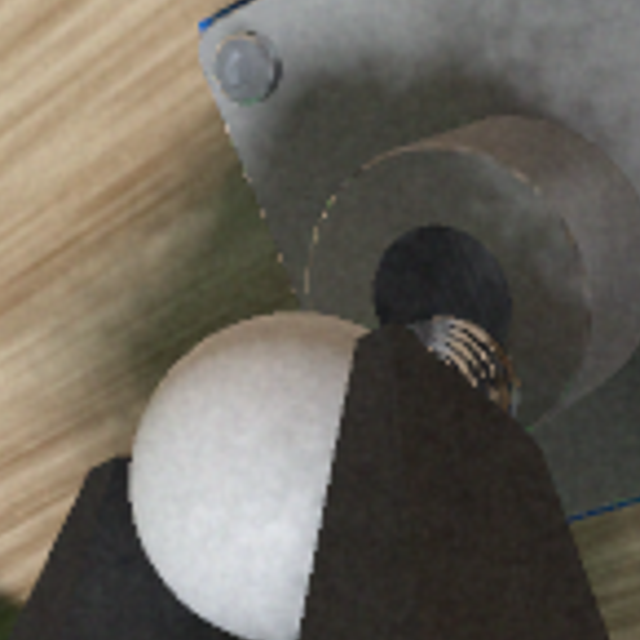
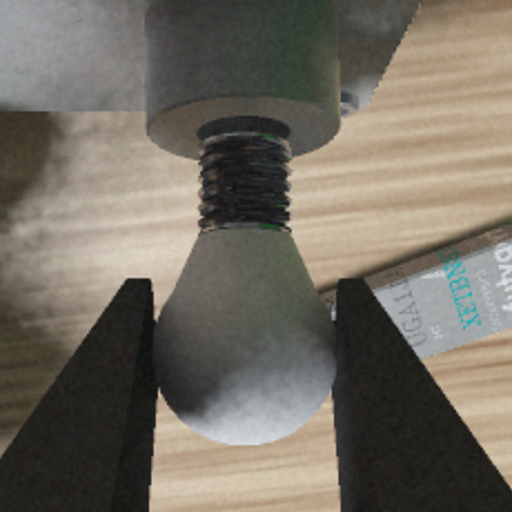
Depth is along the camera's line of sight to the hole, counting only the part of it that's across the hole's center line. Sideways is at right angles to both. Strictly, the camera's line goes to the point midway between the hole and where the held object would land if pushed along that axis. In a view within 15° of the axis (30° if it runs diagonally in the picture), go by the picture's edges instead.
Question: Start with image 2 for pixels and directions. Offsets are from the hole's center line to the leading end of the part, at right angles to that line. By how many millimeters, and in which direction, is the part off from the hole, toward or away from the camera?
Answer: 6.6 mm toward the camera
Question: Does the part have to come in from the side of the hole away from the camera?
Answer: No
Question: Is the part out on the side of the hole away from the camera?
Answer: No
